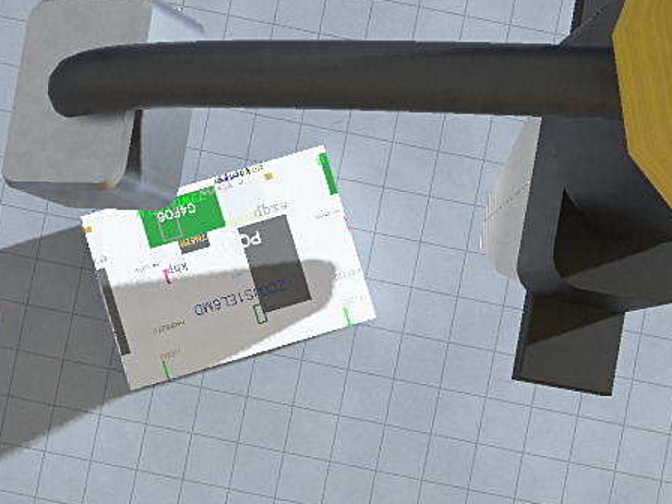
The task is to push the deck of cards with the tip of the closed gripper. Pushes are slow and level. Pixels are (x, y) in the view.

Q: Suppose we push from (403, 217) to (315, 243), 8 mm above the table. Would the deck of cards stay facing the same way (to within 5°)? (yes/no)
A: yes
